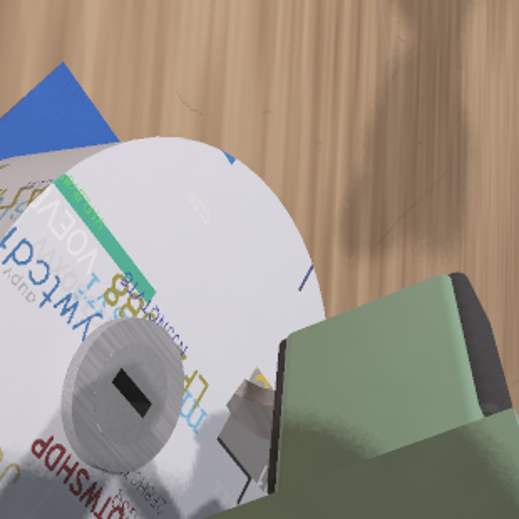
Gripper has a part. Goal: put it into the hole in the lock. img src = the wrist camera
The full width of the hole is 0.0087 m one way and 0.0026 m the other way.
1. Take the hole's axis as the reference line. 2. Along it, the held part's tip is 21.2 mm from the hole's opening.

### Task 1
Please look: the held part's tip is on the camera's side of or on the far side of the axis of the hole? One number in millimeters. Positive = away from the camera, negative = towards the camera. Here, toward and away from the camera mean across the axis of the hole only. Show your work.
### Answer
Tip at [234, 404], hole at [132, 393]
Gap along the axis ≈ 21.2 mm
Pushed straight in, it lands at [126, 393]
Its miss has a component of 5.9 px towards the camera
Scale that way ≈ 5.06 px/mm
Offset = 5.9 / 5.06 = 1.2 mm
Answer: -1.2
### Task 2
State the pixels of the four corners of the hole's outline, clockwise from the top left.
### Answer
[121, 367], [152, 403], [142, 418], [111, 382]
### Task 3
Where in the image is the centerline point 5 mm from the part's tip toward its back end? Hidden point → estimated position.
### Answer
[263, 410]
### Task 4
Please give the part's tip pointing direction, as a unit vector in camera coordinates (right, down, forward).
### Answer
[-0.82, 0.02, 0.57]
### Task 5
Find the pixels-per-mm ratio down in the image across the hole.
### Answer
7.1
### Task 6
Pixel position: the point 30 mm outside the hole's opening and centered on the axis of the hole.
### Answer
[292, 409]
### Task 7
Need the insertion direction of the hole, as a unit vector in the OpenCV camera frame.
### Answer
[-0.82, 0.11, 0.56]
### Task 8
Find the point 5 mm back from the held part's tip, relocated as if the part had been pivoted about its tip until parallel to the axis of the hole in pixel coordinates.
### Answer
[263, 407]
